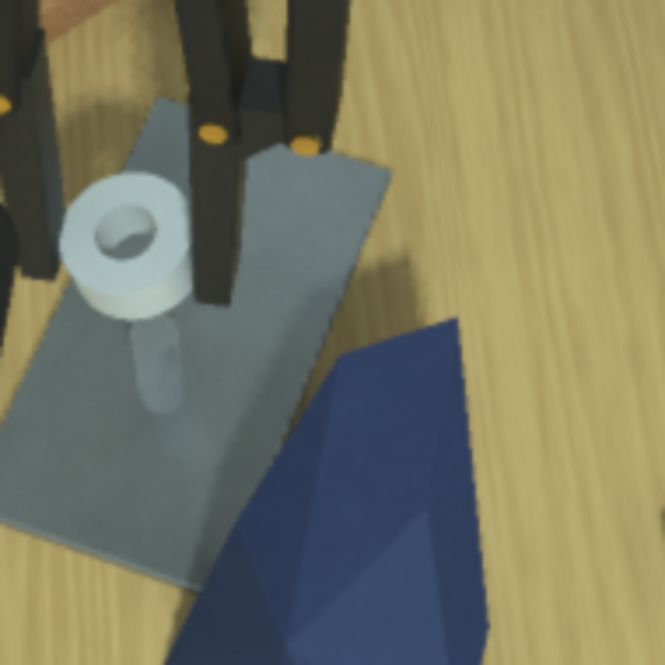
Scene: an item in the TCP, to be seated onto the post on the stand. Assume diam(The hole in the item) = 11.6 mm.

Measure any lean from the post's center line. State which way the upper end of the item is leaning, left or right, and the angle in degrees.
Left, 10 degrees
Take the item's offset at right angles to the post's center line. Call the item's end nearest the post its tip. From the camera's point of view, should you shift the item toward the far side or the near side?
The far side
